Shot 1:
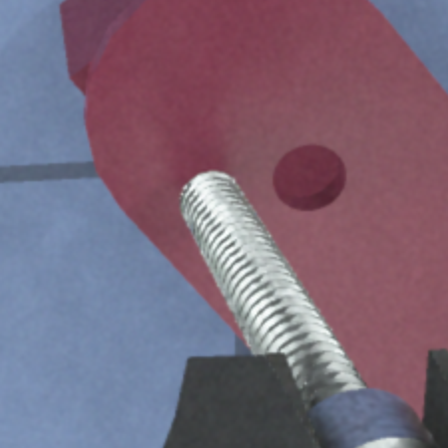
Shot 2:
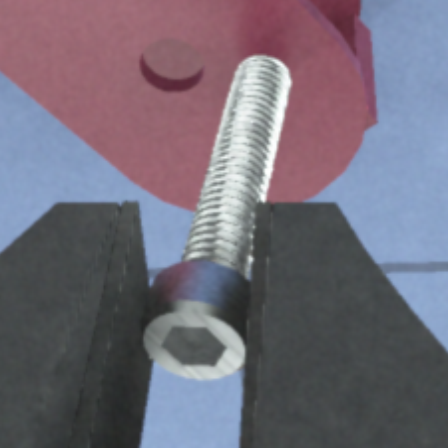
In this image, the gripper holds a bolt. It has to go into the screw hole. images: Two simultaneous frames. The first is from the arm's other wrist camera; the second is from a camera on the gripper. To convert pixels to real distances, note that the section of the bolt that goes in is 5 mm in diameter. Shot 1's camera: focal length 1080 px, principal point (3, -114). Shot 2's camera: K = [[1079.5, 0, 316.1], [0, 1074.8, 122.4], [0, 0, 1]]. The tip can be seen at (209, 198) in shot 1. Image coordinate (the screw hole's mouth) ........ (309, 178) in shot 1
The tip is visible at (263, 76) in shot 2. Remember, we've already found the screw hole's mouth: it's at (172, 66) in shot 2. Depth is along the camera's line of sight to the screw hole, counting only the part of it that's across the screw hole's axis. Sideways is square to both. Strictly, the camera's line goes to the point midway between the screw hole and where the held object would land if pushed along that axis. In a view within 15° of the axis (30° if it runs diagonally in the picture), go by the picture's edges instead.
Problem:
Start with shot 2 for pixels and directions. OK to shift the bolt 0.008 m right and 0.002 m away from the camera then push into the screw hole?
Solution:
No. That move goes the wrong way. Swing the bolt's back end 6 degrees right, pivoting on its tip. Move the bolt 0.008 m left and 0.002 m away from the camera. Then guide it straight in.
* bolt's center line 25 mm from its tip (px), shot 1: (343, 431)
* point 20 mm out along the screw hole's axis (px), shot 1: (398, 345)
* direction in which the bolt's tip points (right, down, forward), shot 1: [-0.11, -0.23, 0.97]
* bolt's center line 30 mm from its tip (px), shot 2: (195, 339)
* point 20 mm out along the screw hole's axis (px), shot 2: (143, 216)
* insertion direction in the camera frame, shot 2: [0.00, -0.60, 0.80]
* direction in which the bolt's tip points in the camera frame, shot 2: [0.11, -0.61, 0.78]
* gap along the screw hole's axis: 0.002 m
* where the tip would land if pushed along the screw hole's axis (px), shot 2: (264, 63)
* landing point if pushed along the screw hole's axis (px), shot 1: (204, 184)
